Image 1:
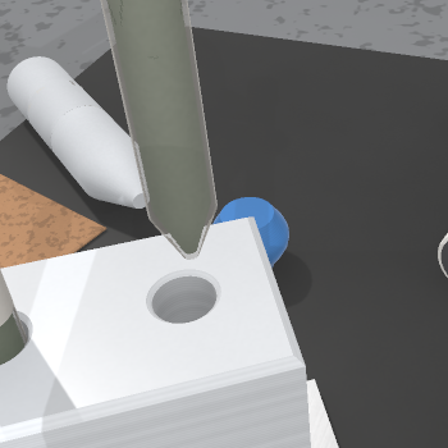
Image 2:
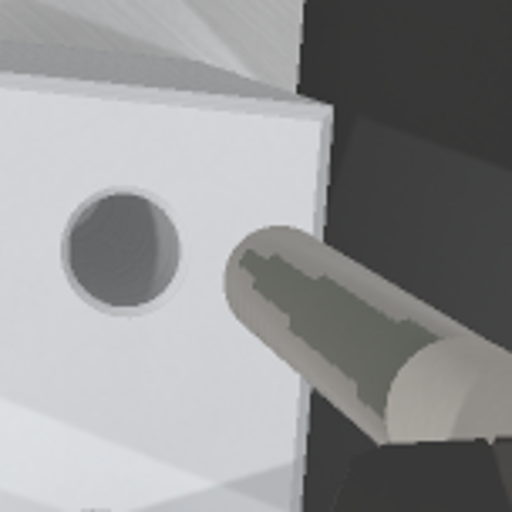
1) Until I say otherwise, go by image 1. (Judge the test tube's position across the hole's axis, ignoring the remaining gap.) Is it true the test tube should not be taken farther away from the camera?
No

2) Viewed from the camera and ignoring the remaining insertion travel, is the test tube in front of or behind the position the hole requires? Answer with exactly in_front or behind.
in_front

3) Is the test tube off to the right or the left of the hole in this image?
The right
